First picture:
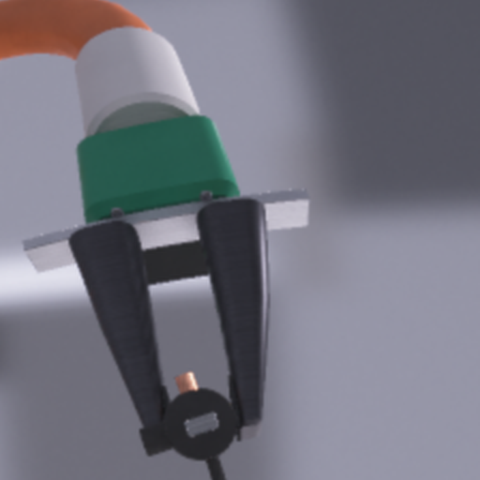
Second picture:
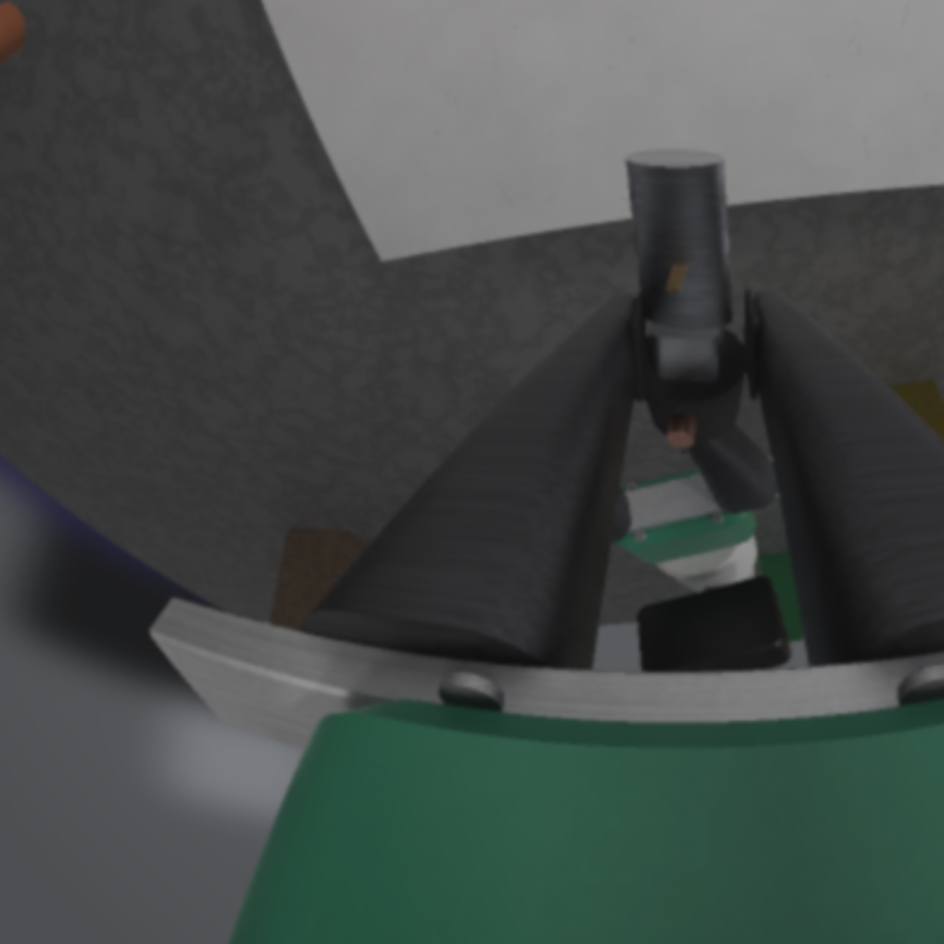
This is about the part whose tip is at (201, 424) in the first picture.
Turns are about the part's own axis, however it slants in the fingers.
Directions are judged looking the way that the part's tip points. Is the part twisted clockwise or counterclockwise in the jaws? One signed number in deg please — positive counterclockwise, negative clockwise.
-10
